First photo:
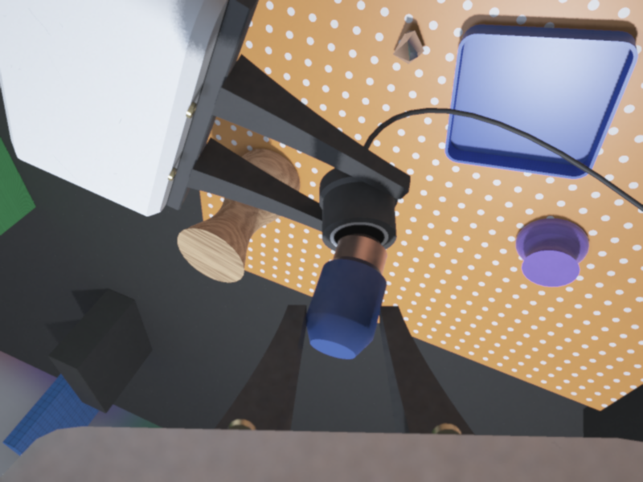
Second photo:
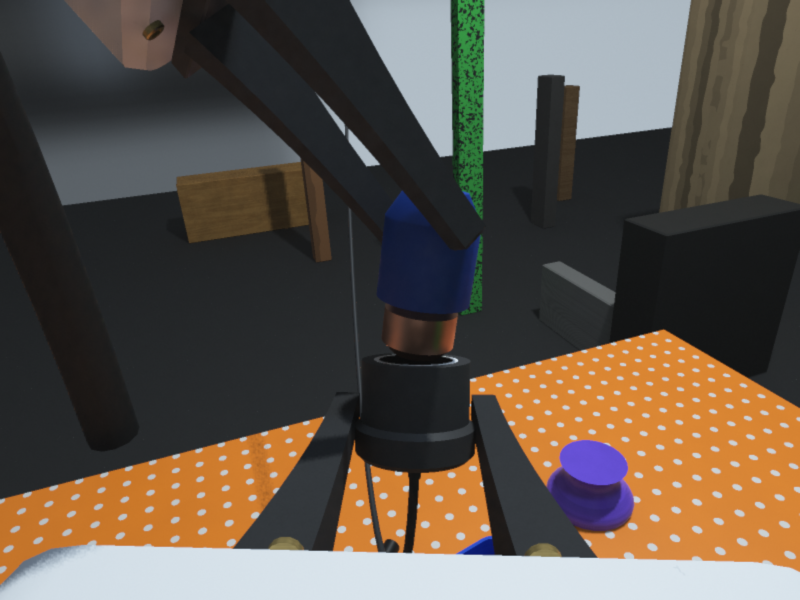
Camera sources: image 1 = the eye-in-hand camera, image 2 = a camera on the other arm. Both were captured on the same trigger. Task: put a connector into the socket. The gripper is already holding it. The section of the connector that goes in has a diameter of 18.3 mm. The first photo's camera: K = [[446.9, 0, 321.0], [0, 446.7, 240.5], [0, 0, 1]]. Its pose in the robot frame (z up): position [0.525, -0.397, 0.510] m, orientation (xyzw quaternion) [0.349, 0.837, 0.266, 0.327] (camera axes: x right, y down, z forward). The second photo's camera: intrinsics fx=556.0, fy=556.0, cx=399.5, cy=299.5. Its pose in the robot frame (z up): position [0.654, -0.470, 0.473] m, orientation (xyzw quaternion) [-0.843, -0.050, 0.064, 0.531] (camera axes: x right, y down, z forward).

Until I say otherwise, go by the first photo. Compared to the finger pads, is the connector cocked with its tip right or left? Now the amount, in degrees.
right, 16°

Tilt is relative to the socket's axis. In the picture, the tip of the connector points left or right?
right

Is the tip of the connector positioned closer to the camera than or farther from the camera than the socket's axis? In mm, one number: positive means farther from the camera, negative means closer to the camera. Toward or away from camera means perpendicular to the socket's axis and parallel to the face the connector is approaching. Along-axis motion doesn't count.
1.1

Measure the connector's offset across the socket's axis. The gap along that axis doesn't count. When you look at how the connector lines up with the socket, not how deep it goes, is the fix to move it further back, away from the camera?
No

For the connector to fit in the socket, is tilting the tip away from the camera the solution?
No

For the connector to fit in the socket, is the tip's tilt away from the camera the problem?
Yes

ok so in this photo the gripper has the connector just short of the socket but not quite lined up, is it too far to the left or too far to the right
too far to the right

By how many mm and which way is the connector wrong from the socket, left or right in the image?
1.8 mm right
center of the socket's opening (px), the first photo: (359, 237)
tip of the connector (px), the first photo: (364, 243)
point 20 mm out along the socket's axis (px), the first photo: (360, 288)
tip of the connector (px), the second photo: (415, 351)
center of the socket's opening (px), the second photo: (415, 359)
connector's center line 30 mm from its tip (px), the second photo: (431, 234)
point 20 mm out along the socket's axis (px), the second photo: (416, 279)
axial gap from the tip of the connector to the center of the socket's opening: 1.9 mm
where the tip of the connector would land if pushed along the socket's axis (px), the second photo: (415, 358)
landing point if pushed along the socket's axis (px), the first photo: (364, 239)

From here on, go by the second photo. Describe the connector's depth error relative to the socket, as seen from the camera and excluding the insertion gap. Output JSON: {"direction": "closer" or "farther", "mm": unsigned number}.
{"direction": "farther", "mm": 2.1}

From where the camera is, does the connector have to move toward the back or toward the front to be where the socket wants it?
front
